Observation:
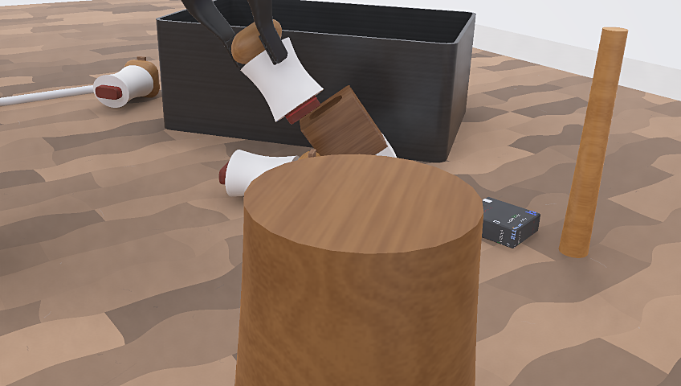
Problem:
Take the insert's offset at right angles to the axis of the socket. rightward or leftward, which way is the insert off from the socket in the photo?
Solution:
leftward
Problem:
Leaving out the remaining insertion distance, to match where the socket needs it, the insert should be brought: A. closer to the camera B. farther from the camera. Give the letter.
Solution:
B
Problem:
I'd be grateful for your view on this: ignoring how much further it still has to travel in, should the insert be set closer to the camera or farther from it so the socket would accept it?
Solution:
farther
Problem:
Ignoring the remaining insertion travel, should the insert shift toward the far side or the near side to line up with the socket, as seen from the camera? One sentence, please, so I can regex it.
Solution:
It should shift toward the far side.
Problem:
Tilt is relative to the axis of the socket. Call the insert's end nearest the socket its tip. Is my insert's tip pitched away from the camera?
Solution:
No.
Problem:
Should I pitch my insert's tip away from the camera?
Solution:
Yes.
